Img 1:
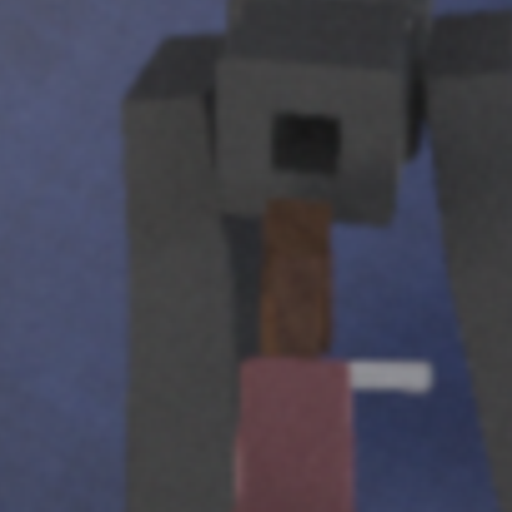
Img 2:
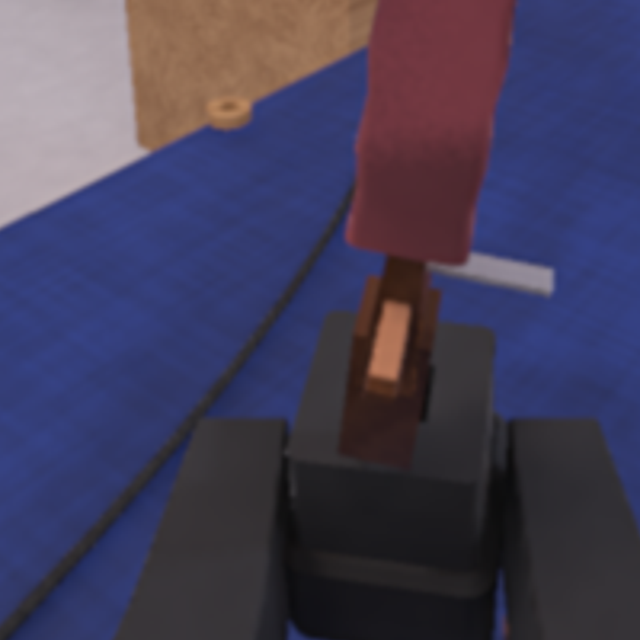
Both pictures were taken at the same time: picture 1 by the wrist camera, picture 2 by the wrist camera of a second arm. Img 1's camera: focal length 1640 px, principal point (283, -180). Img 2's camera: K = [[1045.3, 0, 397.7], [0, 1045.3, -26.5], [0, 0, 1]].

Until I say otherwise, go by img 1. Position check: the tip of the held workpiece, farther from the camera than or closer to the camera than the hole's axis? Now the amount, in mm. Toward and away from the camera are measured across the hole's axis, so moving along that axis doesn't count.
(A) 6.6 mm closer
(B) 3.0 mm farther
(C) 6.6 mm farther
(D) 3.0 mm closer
C
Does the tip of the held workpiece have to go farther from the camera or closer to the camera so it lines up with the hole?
closer
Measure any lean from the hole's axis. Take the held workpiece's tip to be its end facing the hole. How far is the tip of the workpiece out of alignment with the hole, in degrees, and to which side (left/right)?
7.8 degrees, left
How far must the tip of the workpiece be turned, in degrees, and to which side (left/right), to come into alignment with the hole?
7.8 degrees, right
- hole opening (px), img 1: (306, 143)
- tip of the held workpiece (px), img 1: (298, 226)
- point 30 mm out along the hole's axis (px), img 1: (247, 360)
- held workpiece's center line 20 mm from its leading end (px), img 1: (296, 376)
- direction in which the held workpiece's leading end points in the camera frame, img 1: [0.02, -0.34, 0.94]
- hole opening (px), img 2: (396, 388)
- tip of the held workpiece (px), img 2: (379, 432)
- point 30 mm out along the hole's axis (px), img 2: (386, 107)
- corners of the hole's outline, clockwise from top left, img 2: (368, 356), (436, 364), (426, 422), (355, 414)
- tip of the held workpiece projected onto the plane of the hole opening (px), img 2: (380, 456)
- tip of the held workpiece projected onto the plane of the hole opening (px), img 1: (302, 208)
